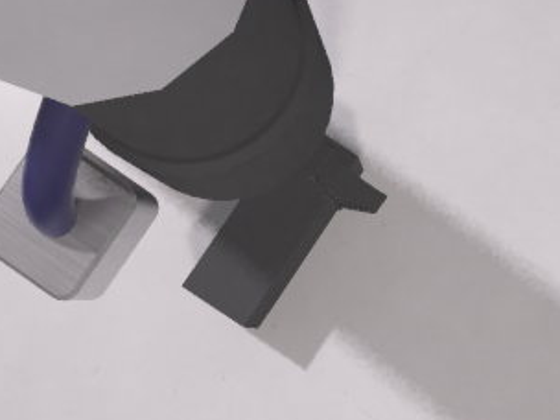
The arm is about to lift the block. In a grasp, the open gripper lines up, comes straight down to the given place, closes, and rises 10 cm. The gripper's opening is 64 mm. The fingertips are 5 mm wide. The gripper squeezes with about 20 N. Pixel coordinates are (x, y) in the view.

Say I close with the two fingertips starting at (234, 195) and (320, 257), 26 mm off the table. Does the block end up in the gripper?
Yes.
